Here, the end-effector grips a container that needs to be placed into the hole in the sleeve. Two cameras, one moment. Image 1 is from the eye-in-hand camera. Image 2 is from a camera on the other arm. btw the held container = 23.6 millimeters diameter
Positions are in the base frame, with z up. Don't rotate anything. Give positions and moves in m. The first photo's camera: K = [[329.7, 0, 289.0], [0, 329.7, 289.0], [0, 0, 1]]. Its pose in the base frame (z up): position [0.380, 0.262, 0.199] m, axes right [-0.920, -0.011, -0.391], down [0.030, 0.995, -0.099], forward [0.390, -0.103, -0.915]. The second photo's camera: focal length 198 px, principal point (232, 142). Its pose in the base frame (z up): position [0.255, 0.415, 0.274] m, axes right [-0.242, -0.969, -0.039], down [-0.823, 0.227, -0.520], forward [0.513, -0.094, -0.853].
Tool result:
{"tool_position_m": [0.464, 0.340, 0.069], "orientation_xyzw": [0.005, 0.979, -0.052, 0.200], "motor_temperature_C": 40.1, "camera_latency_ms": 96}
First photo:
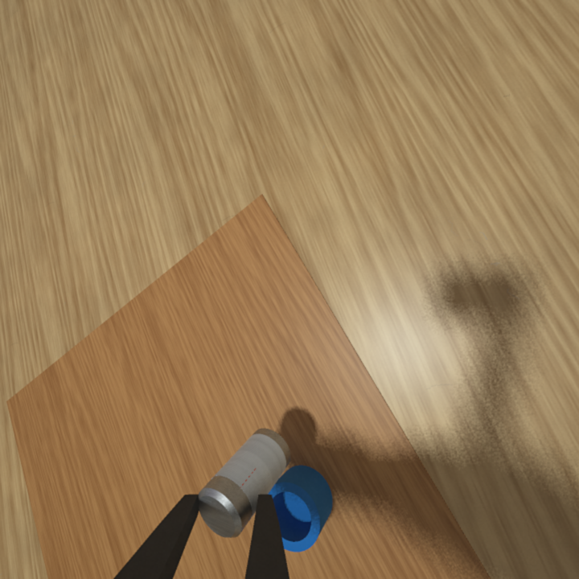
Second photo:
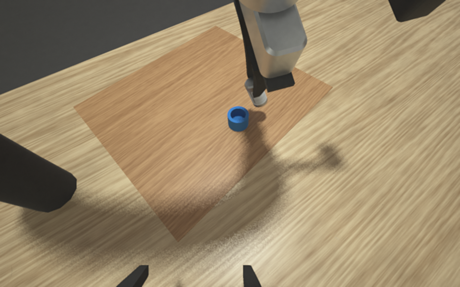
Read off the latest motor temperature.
40.1 C

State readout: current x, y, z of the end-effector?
[0.464, 0.340, 0.069]

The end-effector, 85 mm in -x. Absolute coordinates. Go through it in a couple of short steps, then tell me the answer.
Now at [0.464, 0.340, 0.069]
Move by [-0.085, 0.000, 0.000]
x: 0.464 - 0.085 = 0.379
y: 0.340 + 0.000 = 0.340
z: 0.069 + 0.000 = 0.069
=> [0.379, 0.340, 0.069]
